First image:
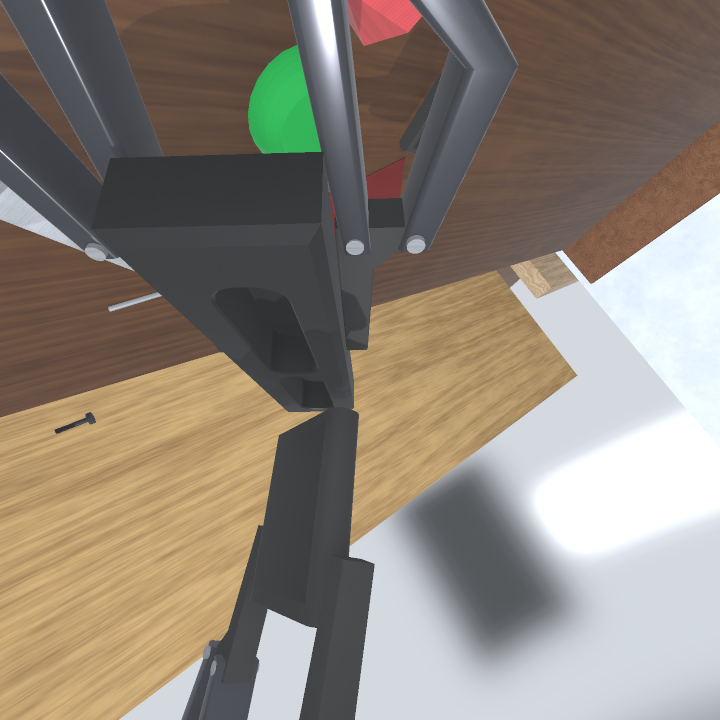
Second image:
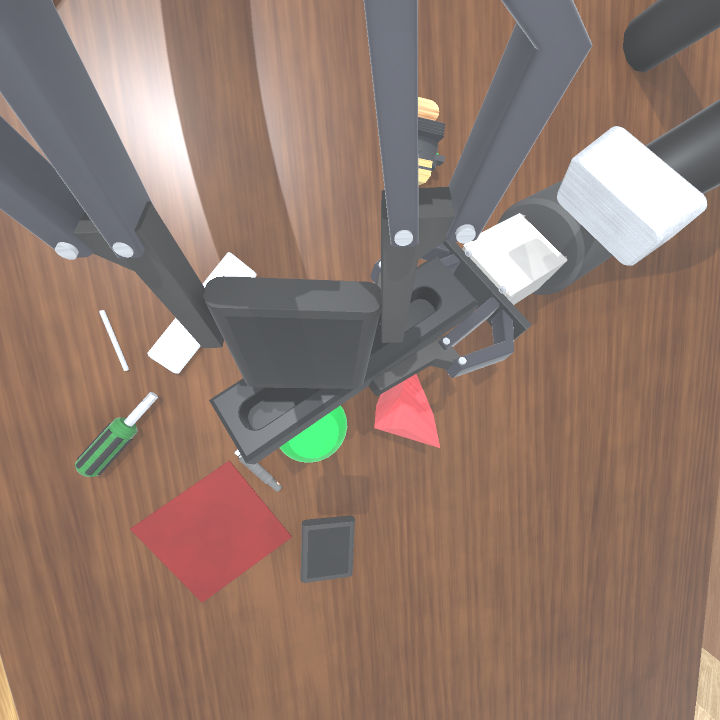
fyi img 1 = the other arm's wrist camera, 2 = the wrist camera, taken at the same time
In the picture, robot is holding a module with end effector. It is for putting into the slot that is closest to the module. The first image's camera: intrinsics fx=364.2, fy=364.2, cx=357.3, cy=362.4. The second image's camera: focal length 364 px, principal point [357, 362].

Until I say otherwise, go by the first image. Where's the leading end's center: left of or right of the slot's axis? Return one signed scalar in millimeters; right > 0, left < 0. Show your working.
Leading end at [314, 426], slot at [310, 395]
Gap along the axis ≈ 15.5 mm
Pushed straight in, it lands at [315, 391]
Its miss has a component of 4.7 px right
Scale that way ≈ 2.2 px/mm
Offset = 4.7 / 2.2 = 2.1 mm
Answer: 2.1
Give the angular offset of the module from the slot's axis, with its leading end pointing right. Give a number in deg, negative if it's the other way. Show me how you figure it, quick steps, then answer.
Leading end at [314, 426]
50 mm back along its center line: [297, 556]
If it were straight, that would be at [310, 554]
The difference has a component of 12.8 px left
At about 2.65 px/mm, that's 12.8 / 2.65 = 4.8 mm
Its rear end leans asin(4.8 / 50) = 6° that way, so its leading end points right
Answer: 6
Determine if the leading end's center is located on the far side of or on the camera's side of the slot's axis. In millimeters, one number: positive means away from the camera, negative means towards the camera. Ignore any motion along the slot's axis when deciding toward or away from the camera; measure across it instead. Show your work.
The first image: leading end at [314, 426], slot at [310, 395]
The second image: leading end at [305, 376], slot at [293, 387]
Let g be the gap along the axis, d the offset away from the first image's camera, and s the offset to the right in the first image
s ≈ 2.1 mm
In the first image it looks 13.2 mm out along the axis: 0.97 g + 0.23 d = 13.2
In the second image it looks 7.7 mm across the axis (right is positive): -0.98 d - 0.19 s = 7.7
Solving: g = 15.6 mm, d = -8.3 mm
Answer: -8.3
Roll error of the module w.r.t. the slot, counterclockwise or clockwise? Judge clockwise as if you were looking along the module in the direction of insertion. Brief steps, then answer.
Across its leading end, its midline runs from [301, 423] to [327, 429]
Matched to the slot, that would run from [300, 425] to [328, 427]
So it's rolled about 35° clockwise
Answer: clockwise
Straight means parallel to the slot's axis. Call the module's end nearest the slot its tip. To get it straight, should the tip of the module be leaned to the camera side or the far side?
Lean it 8° to the camera side.
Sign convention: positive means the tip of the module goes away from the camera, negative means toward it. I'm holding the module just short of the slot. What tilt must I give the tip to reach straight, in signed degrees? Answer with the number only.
-8
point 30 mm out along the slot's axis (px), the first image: [308, 461]
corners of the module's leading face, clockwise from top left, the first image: [275, 436], [335, 404], [364, 413], [299, 441]
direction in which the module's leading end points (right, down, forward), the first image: [0.07, -0.89, 0.46]
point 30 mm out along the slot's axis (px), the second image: [282, 371]
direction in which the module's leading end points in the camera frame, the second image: [-0.08, 0.44, 0.89]
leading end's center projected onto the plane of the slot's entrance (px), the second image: [309, 384]
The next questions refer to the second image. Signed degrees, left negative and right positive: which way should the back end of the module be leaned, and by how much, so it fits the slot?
-5°
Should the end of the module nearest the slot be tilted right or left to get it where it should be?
right
